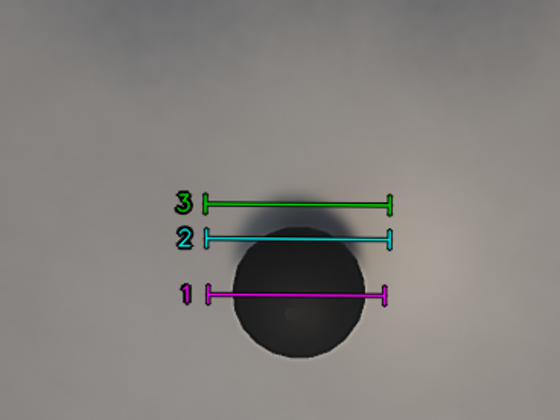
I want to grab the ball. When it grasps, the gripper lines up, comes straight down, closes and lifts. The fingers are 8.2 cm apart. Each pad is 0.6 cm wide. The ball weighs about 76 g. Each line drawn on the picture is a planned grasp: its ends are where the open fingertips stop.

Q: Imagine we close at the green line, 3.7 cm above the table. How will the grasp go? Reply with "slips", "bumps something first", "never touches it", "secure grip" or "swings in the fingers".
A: never touches it
